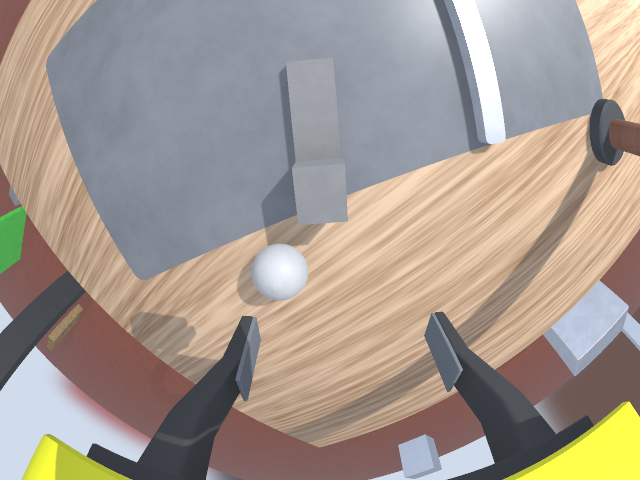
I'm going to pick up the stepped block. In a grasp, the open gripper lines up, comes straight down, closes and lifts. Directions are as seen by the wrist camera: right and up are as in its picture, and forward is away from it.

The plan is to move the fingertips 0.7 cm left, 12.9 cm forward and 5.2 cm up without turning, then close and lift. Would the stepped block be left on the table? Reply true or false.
true

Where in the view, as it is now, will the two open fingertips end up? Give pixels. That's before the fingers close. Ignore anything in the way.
(284, 217) and (359, 217)

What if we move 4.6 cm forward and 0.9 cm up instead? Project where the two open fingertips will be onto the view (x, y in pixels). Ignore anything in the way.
(277, 284) and (395, 282)

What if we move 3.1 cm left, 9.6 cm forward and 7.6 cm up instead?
(247, 181) and (334, 180)

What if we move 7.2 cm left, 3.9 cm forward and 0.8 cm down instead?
(158, 309) and (261, 318)

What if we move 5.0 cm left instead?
(148, 317) and (296, 329)

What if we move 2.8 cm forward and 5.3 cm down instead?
(277, 401) and (396, 398)

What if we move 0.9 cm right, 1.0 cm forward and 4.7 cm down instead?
(290, 413) and (425, 404)

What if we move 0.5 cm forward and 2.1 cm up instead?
(259, 271) and (425, 269)

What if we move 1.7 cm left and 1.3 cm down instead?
(220, 355) and (384, 357)
